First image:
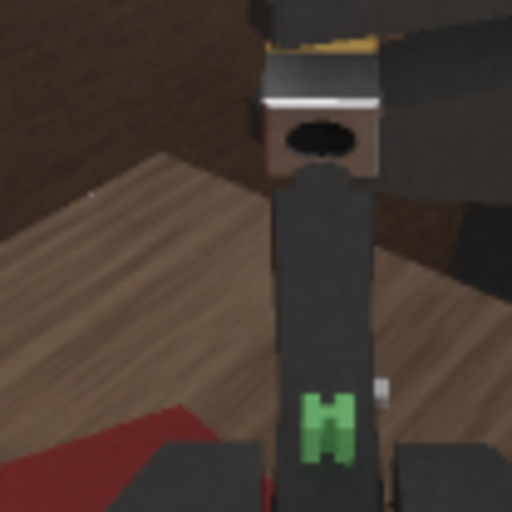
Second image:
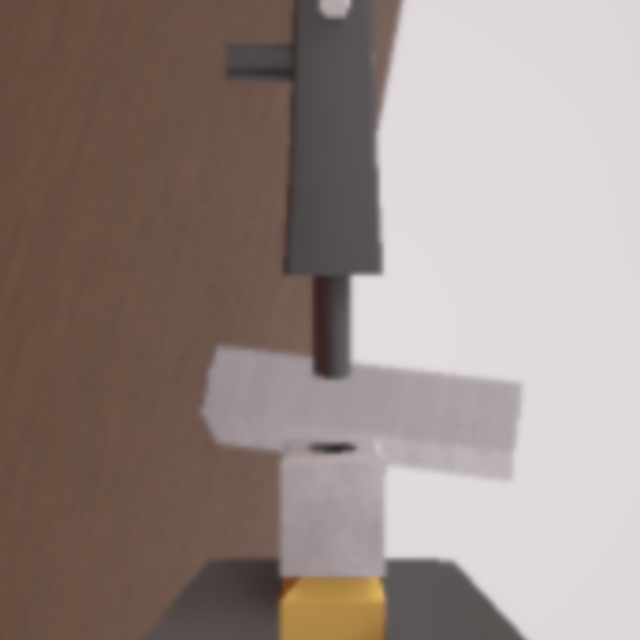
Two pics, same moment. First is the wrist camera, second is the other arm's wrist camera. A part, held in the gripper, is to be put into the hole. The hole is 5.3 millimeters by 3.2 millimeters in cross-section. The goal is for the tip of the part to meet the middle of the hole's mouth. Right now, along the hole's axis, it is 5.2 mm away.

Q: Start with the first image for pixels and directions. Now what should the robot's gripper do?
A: It's lined up and straight, so push it straight in.

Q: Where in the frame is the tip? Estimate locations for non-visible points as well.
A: [321, 176]

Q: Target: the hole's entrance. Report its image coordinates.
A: [321, 141]

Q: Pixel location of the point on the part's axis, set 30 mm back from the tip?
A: [325, 435]

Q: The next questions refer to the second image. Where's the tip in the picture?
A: [332, 376]

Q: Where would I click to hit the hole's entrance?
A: [332, 447]

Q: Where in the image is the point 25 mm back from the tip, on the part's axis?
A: [332, 27]

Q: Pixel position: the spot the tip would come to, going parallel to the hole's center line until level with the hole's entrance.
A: [332, 447]

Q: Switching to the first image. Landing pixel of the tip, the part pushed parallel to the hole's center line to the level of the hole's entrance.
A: [321, 141]
